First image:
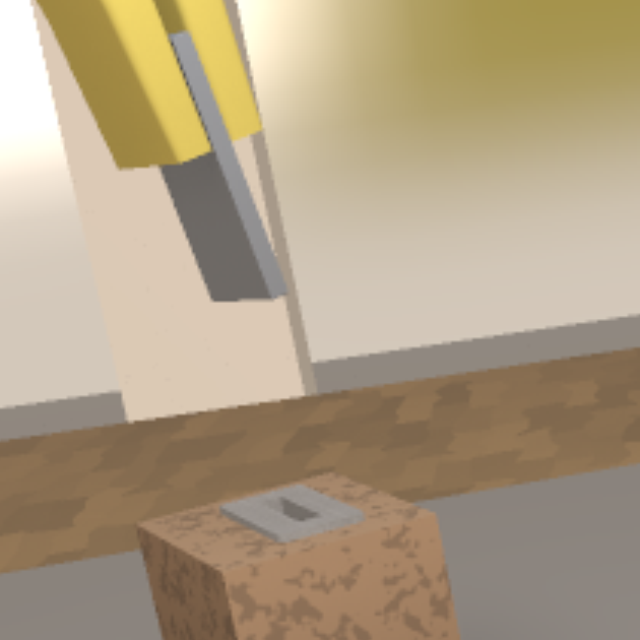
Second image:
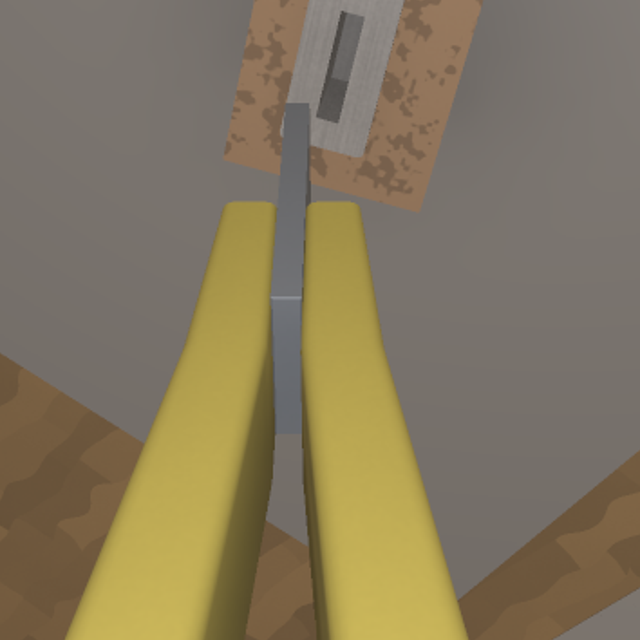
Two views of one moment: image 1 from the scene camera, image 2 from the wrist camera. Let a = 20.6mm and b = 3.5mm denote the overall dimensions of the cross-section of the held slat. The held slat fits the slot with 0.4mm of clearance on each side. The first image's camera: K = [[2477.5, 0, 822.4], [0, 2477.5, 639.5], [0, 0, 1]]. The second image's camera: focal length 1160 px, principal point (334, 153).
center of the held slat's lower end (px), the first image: (250, 297)
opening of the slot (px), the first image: (289, 508)
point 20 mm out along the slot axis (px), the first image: (266, 399)
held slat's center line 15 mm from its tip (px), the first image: (217, 214)
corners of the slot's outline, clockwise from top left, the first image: (258, 502), (280, 496), (322, 515), (299, 521)
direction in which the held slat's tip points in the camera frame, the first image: [0.28, 0.89, 0.37]
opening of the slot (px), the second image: (339, 68)
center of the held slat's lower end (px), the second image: (298, 163)
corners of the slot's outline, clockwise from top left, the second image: (341, 10), (364, 17), (338, 123), (315, 117)
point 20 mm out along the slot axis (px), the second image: (321, 117)
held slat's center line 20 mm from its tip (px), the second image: (294, 241)
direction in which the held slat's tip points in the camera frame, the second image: [0.00, -0.51, 0.86]
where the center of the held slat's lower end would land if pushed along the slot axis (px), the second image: (337, 63)
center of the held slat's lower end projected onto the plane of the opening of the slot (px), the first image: (295, 508)

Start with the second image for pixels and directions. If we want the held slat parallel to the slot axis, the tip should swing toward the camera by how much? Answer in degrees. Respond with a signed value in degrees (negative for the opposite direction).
0

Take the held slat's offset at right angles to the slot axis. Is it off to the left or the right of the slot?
left

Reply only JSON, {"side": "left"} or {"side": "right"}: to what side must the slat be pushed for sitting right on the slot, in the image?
{"side": "right"}

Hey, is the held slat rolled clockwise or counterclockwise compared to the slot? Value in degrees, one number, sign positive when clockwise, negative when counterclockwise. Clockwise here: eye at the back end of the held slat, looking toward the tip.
-12

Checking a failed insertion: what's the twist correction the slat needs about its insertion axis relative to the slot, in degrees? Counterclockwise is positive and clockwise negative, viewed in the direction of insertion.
-12°

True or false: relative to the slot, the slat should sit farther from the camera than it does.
True

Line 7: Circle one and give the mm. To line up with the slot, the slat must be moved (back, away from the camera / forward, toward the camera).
Back, away from the camera, 0.7 mm

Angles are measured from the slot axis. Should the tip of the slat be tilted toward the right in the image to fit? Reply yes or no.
yes

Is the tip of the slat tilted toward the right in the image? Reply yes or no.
no

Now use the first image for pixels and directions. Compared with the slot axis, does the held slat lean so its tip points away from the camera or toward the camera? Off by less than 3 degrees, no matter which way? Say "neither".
neither
